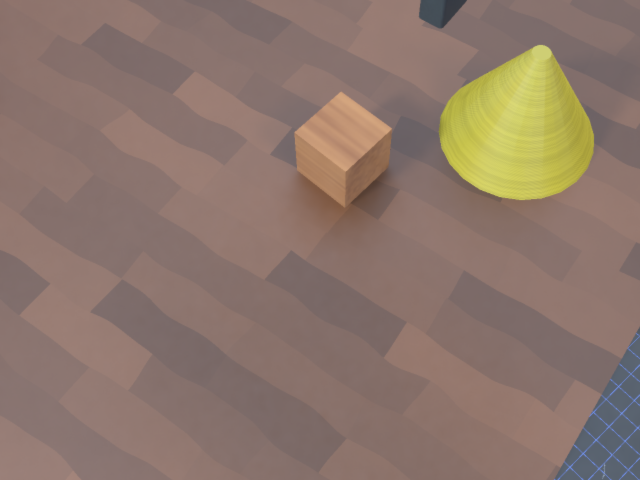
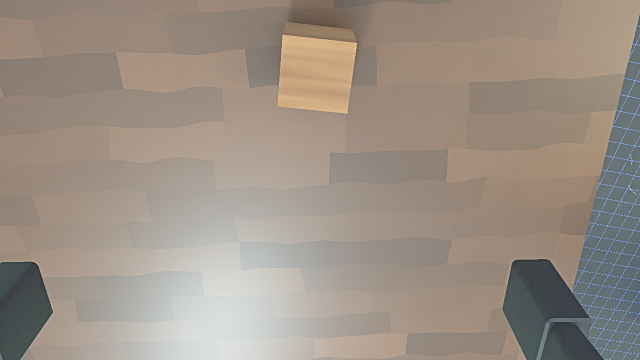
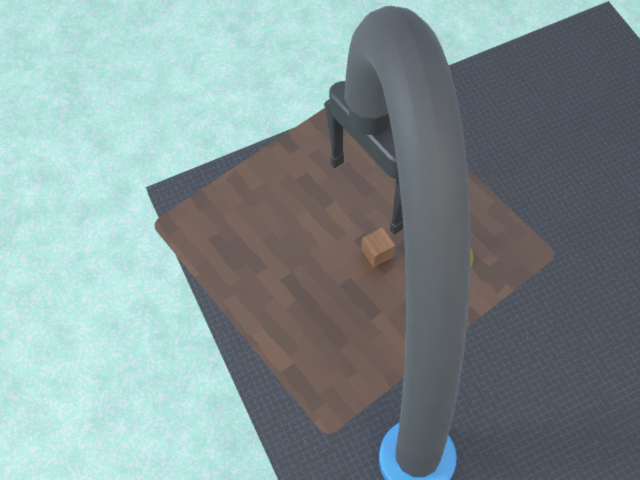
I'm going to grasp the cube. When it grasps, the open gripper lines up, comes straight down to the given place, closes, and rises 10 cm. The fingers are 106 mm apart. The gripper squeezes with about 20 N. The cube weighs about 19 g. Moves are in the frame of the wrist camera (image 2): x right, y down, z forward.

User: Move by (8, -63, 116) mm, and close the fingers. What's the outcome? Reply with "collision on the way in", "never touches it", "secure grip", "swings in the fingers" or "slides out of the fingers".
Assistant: secure grip

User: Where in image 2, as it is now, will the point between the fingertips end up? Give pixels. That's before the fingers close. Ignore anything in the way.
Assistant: (316, 97)
